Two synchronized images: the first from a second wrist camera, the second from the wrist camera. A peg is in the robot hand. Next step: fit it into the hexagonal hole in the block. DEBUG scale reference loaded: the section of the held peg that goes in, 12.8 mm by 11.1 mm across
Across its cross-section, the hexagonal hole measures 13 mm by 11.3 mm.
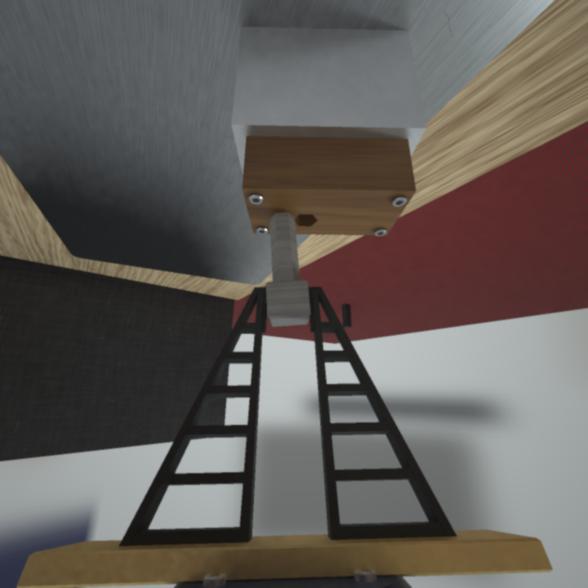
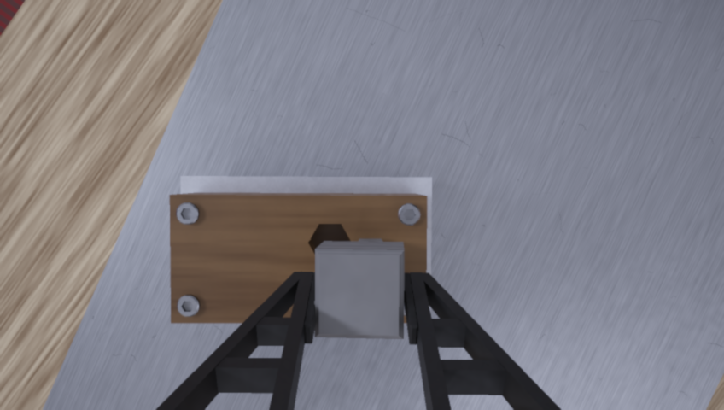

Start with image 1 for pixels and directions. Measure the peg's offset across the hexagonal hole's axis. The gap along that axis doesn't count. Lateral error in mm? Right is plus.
-12 mm
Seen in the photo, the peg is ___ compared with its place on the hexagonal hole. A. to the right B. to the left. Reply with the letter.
B
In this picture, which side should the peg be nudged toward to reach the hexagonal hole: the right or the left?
It should be nudged toward the right.
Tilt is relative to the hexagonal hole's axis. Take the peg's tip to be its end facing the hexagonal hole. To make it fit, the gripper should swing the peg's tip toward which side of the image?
Right
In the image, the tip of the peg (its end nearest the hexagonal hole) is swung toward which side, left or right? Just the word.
left
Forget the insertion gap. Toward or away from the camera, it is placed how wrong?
Too much toward the camera
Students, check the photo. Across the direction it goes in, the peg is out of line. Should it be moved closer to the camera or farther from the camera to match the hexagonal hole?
Farther
